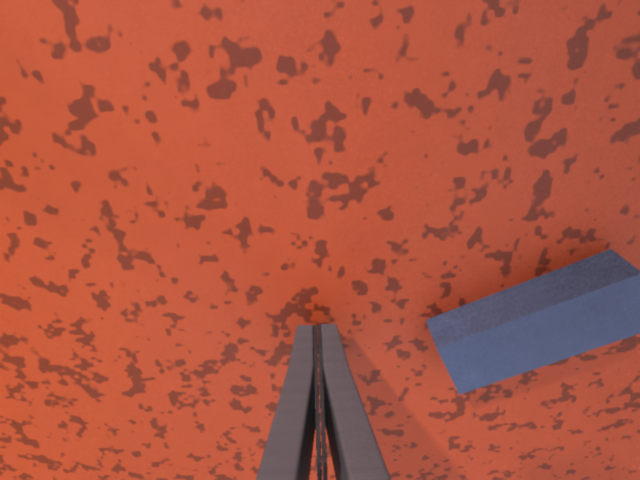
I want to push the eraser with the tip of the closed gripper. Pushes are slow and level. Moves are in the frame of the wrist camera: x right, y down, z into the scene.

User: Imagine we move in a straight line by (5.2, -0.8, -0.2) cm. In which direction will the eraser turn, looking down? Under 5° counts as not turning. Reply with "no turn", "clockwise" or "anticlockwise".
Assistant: no turn

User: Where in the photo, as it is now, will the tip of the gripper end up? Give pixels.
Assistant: (489, 329)

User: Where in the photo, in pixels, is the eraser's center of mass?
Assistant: (531, 325)

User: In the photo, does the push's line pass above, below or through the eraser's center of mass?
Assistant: Through it
